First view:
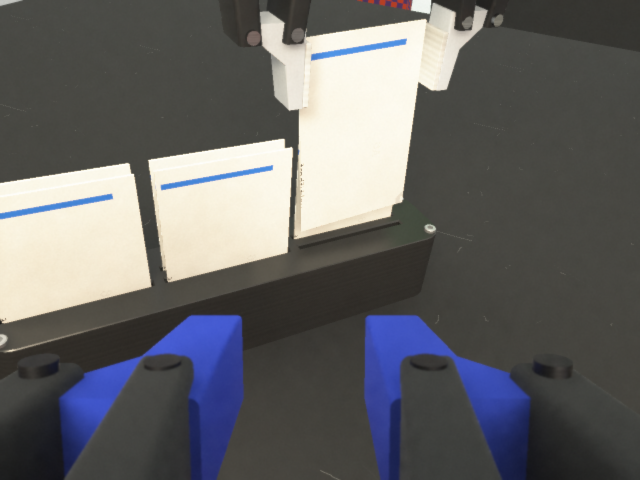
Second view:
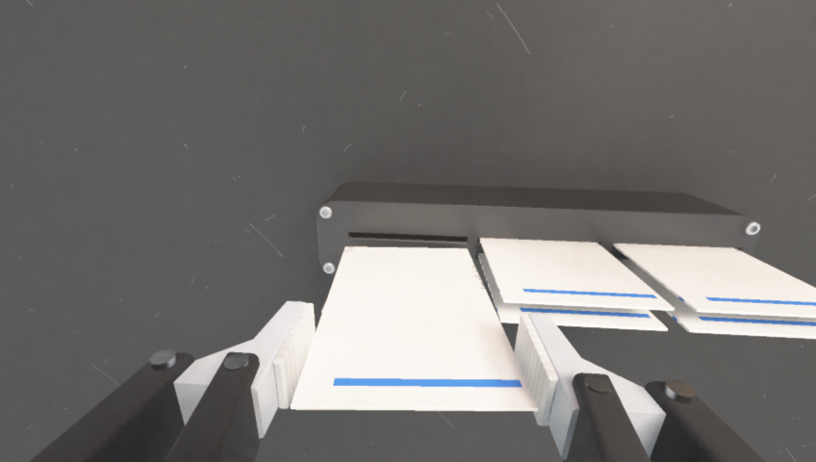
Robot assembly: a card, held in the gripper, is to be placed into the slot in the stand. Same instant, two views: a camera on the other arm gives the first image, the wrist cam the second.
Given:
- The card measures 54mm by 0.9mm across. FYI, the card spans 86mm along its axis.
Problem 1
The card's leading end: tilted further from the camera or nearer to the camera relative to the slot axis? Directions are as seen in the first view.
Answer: further
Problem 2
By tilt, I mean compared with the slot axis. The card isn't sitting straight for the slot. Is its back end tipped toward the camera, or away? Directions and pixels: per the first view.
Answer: Toward
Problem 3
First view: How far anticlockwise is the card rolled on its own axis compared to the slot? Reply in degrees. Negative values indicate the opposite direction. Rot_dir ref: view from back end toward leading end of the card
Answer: 0
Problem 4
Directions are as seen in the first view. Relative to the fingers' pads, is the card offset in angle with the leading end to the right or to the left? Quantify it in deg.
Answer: right, 4°
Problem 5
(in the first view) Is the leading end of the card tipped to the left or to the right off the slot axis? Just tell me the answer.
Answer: right
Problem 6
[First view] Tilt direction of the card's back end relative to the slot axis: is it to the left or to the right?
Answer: left
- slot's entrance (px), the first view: (351,233)
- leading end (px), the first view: (352,216)
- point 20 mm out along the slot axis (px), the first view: (356,198)
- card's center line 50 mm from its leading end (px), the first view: (359,118)
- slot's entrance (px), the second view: (407,237)
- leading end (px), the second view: (406,248)
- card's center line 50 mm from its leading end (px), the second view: (409,313)
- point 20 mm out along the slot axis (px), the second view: (405,256)
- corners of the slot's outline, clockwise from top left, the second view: (348,233), (467,237), (466,242), (348,237)
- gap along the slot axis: 10 mm
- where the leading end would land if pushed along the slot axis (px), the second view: (407,240)
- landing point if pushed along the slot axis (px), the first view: (350,232)
